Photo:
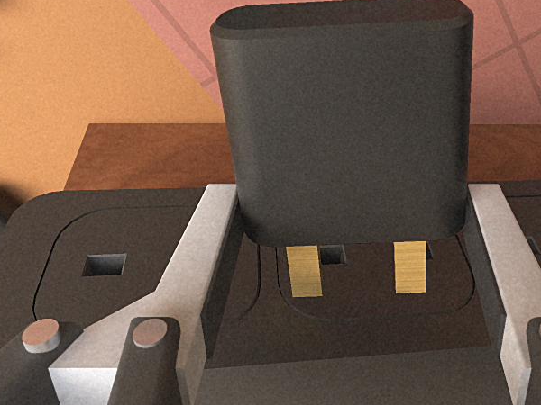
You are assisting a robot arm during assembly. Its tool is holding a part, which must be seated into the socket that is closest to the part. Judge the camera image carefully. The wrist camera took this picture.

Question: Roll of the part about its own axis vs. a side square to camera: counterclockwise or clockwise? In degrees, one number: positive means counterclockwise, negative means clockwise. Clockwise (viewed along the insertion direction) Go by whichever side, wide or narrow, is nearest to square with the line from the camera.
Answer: -2.3
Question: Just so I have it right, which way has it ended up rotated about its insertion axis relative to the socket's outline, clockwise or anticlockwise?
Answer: Clockwise
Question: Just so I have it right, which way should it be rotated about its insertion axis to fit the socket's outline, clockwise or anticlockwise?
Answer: Anticlockwise
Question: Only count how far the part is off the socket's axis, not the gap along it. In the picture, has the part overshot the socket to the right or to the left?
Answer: It has overshot to the left.
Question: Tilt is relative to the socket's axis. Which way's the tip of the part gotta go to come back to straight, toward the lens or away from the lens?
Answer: Away
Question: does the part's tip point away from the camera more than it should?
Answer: no
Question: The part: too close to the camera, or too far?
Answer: Too close
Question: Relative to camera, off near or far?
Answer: Near
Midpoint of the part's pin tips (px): (359, 289)
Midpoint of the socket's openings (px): (372, 252)
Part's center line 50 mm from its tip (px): (345, 82)
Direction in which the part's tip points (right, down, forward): [0.05, 0.89, 0.45]
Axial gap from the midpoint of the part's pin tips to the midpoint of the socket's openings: 5.2 mm
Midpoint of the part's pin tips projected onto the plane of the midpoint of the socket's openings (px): (356, 305)
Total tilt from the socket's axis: 10.2°
